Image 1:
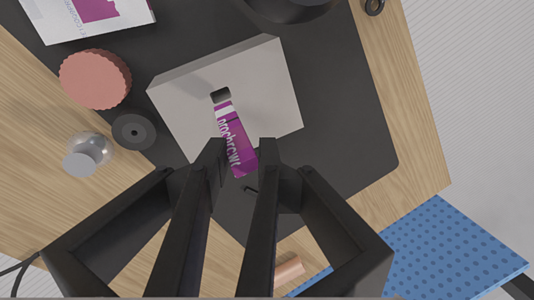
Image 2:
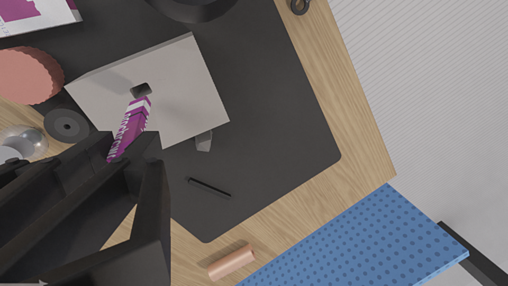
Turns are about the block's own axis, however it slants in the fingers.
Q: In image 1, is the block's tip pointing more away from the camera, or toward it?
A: Away
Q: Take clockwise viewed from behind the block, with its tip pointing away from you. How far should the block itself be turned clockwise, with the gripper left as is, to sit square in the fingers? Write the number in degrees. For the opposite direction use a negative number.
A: 18
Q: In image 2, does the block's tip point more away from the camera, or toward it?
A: Away
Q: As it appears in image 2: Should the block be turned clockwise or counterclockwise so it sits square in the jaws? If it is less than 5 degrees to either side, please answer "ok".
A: Clockwise
